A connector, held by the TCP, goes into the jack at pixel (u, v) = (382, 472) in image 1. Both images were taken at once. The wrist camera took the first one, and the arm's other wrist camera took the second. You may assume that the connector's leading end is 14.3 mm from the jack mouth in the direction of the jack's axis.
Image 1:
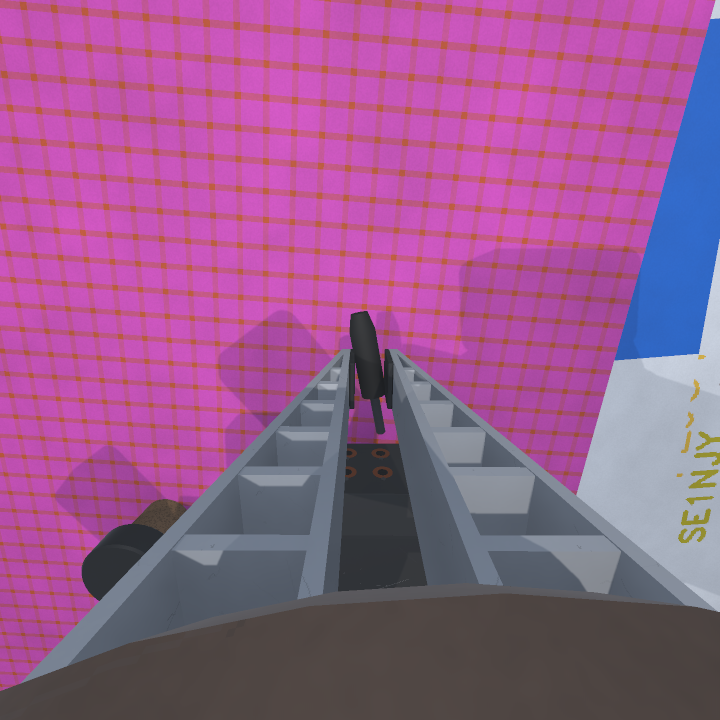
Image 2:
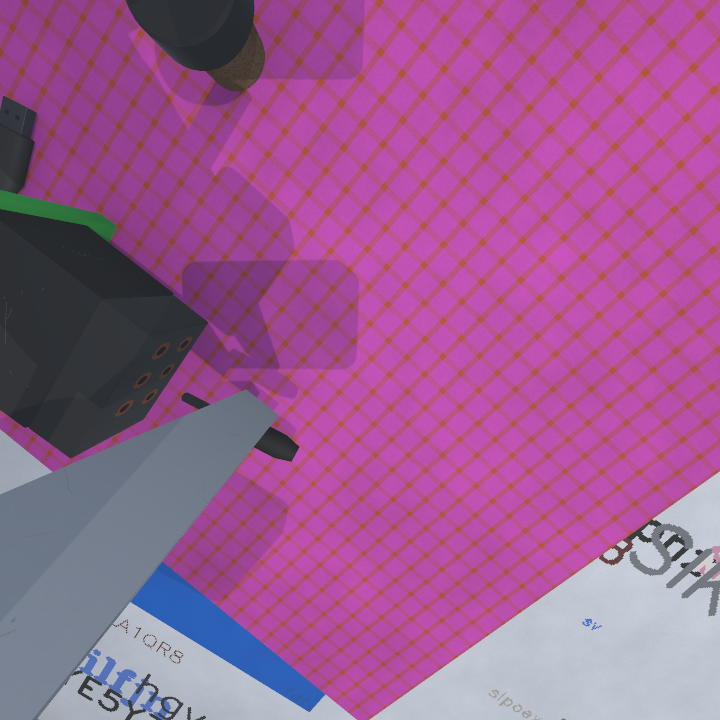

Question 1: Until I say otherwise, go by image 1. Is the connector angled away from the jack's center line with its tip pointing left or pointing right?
right
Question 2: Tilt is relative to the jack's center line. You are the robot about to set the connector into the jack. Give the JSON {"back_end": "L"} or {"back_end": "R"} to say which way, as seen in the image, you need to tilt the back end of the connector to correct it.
{"back_end": "R"}
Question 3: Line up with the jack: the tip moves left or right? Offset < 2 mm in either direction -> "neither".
neither
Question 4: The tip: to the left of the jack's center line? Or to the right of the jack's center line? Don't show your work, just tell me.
left
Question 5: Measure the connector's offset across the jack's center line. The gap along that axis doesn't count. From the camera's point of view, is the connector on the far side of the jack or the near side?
The far side
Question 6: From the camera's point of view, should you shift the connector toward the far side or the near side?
The near side
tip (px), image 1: (381, 433)
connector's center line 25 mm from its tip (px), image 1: (371, 378)
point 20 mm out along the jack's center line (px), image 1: (383, 428)
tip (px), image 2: (183, 395)
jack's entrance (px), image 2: (142, 380)
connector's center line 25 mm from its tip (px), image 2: (237, 423)
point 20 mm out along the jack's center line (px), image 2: (183, 411)
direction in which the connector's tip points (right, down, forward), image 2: [-0.88, -0.47, -0.03]
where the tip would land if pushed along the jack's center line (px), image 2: (155, 374)
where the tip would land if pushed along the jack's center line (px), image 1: (380, 462)
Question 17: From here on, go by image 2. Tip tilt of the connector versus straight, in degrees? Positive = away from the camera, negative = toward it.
+6°
